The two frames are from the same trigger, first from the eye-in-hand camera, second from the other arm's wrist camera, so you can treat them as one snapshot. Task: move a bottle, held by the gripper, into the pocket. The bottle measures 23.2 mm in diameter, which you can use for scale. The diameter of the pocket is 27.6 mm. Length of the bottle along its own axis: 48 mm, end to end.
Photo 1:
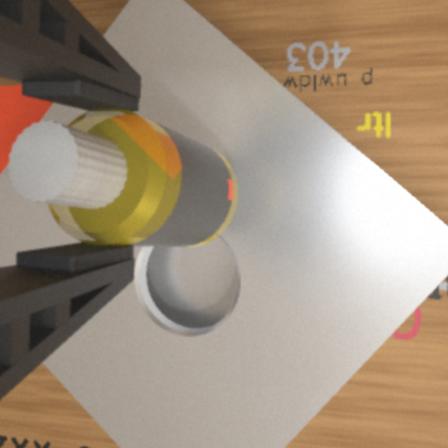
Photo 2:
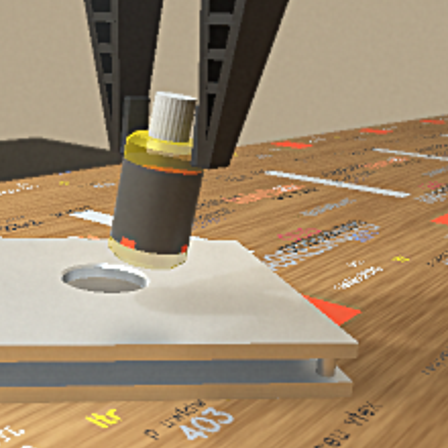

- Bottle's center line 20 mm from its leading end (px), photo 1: [148, 185]
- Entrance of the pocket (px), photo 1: [186, 279]
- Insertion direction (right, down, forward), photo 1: [0.22, 0.00, 0.98]

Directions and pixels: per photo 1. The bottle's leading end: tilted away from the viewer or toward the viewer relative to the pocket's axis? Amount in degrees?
1° toward
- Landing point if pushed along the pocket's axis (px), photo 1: [215, 195]

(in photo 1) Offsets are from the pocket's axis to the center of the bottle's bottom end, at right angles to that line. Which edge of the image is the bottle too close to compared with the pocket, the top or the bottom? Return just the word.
top

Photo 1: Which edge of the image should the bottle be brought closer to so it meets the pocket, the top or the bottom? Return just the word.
bottom
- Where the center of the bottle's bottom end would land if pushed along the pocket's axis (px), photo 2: [142, 300]
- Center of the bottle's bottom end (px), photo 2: [145, 257]
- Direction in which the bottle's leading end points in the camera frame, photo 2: [-0.15, 0.95, 0.26]
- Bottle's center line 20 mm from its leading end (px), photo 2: [158, 192]
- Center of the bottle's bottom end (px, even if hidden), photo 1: [194, 196]
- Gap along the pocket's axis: 13.4 mm

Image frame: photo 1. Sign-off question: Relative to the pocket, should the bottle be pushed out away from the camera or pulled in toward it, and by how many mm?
Out away from the camera, 12.5 mm

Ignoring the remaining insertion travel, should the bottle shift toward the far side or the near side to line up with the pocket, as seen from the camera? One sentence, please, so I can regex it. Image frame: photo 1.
It should shift toward the far side.
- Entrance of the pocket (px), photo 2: [104, 277]
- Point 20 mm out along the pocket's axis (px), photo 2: [108, 217]

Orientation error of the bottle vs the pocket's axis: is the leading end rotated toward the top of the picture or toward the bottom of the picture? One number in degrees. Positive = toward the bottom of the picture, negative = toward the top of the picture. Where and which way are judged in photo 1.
7

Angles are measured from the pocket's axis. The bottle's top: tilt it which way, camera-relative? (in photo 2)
Away from the camera.

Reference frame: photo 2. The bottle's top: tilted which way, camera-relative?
Toward the camera.
